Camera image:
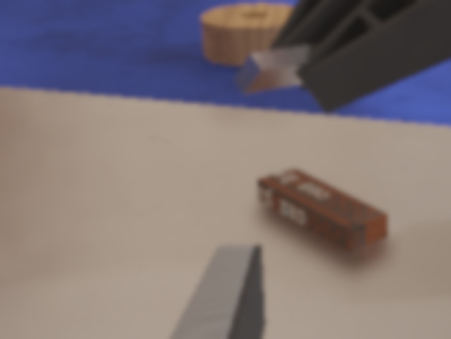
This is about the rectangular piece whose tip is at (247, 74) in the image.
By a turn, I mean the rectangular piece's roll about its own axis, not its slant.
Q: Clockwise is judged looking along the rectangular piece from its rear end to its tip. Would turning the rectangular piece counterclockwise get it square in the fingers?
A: no
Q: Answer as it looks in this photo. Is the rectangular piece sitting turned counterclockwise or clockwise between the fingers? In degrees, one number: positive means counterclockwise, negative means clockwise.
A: -18
